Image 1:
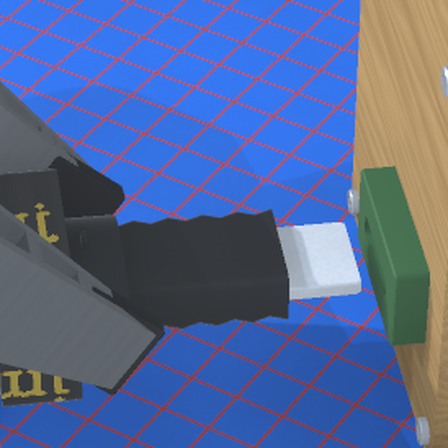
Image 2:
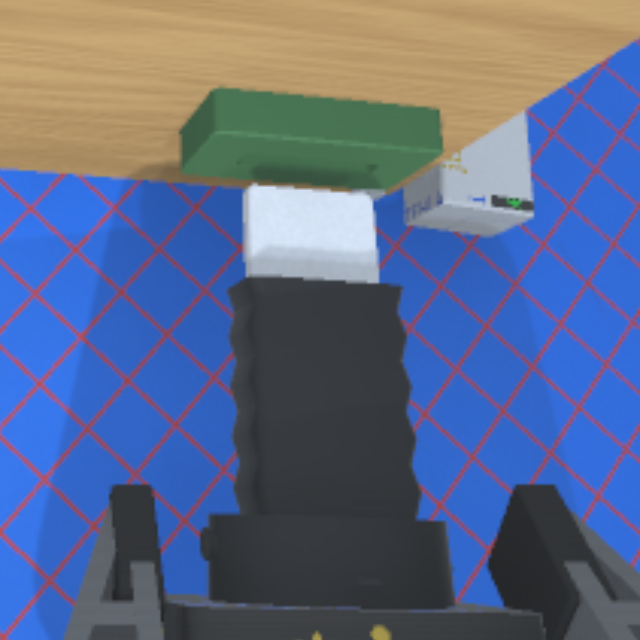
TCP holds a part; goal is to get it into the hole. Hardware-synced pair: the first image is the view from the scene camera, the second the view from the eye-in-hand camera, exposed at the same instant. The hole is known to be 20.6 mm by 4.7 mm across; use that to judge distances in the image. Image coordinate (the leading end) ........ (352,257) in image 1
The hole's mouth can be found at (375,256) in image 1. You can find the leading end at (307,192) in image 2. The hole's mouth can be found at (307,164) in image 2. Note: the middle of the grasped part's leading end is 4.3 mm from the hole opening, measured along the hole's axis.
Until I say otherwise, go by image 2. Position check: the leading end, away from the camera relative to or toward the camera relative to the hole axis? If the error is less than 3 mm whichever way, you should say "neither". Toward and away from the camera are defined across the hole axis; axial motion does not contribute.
neither

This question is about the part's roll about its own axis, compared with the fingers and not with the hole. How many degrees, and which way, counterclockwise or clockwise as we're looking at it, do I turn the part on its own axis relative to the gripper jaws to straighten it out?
9 degrees counterclockwise

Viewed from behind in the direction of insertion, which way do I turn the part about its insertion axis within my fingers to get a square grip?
Anticlockwise

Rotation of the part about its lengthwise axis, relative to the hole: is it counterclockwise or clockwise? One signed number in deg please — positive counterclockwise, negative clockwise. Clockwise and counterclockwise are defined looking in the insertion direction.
0

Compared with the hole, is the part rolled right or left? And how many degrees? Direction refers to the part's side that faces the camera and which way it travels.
0°

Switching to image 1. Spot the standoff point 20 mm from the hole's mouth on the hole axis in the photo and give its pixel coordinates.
(271,265)

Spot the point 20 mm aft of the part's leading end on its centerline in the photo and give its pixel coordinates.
(248,266)

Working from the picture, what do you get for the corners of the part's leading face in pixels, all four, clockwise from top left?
(344,222), (361,281), (360,293), (343,233)

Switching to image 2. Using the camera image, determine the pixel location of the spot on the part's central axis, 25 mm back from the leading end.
(318,368)

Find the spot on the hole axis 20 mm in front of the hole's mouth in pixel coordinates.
(316,300)

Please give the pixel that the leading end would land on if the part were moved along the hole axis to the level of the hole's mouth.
(305,164)

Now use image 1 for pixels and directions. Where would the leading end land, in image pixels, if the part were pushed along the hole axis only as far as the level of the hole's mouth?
(374,255)
